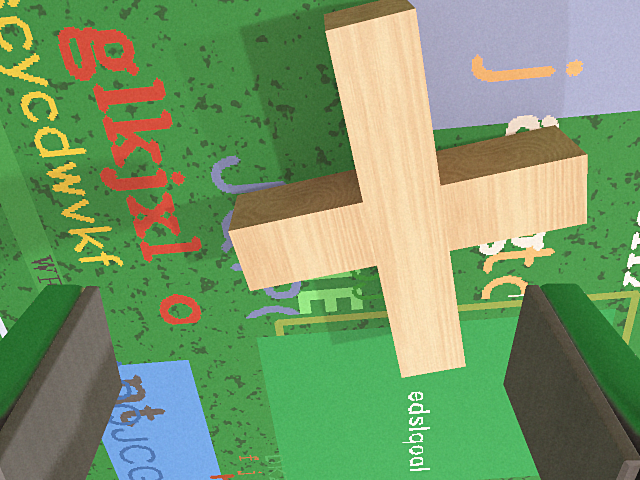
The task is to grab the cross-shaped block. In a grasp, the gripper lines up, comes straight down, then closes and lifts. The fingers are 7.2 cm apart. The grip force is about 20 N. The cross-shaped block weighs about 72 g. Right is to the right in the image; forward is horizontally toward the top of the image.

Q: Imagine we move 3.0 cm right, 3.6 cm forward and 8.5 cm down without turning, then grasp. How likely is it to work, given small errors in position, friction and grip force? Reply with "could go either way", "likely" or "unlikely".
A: likely

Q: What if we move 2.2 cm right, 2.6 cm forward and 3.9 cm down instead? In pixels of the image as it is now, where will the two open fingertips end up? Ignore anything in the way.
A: (247, 125) and (581, 125)
